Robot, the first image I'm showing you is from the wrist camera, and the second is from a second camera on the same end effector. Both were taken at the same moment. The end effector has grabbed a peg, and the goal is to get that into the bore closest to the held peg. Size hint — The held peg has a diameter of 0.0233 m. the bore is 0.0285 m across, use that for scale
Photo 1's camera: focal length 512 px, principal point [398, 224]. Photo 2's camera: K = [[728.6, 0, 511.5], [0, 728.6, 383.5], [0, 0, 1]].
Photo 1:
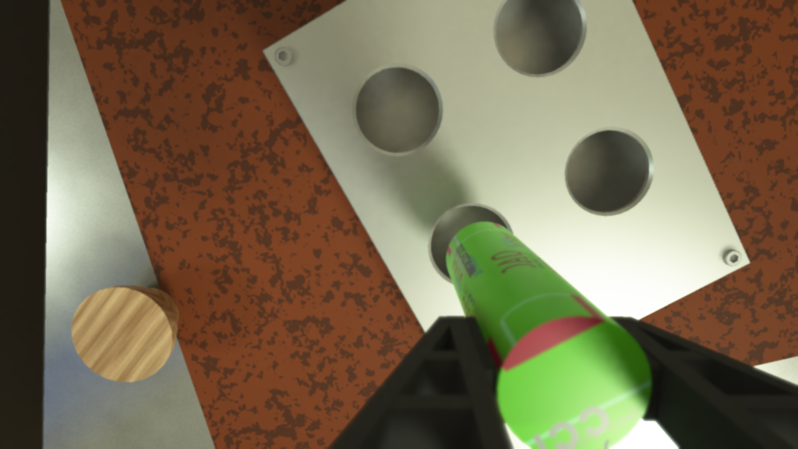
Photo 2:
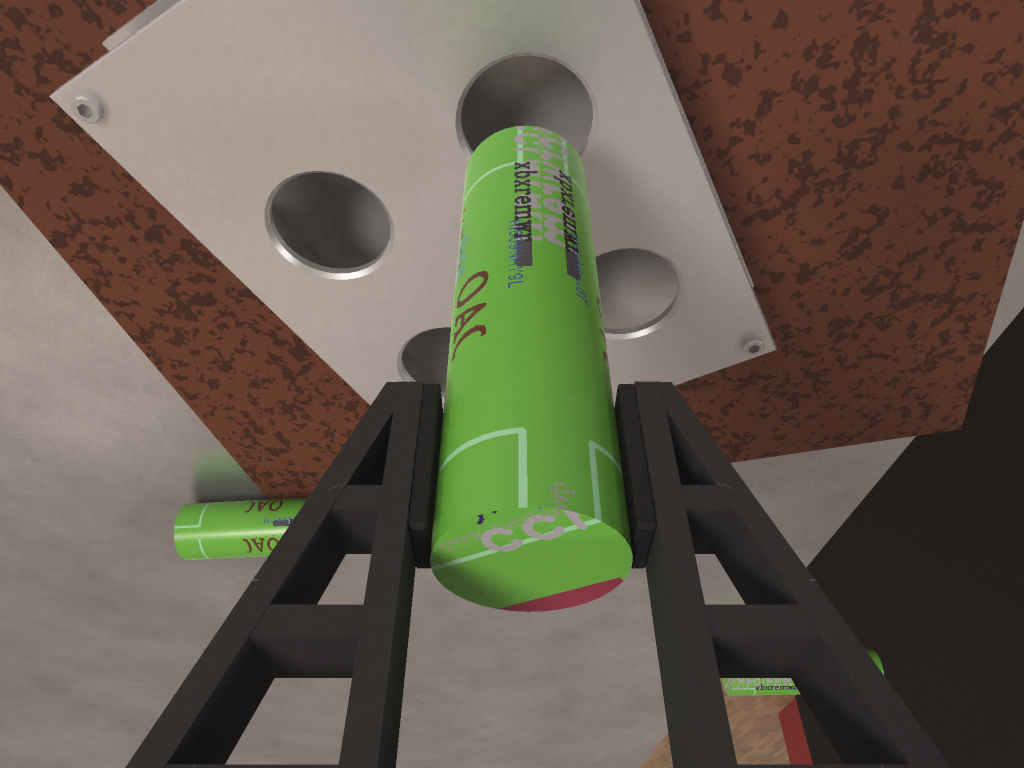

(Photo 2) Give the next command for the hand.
It's lined up and straight, so guide it straight in.
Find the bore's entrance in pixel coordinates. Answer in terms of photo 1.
[471, 246]
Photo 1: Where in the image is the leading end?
[483, 258]
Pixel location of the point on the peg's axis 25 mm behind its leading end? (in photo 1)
[499, 281]
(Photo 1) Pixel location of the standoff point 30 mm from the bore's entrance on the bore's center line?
[485, 268]
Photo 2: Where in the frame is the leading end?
[524, 182]
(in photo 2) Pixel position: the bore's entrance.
[527, 125]
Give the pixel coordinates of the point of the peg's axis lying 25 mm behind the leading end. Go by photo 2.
[526, 260]
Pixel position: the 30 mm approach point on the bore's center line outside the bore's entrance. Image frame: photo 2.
[529, 202]
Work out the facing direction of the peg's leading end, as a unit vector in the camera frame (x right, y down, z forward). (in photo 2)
[0.00, -0.72, 0.69]
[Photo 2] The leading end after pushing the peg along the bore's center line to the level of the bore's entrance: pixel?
[523, 129]
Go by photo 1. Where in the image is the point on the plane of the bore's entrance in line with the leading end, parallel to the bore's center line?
[473, 243]
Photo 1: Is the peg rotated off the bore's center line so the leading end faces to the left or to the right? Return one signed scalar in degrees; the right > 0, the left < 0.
0
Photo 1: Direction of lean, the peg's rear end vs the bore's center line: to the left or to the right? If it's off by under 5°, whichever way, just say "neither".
neither
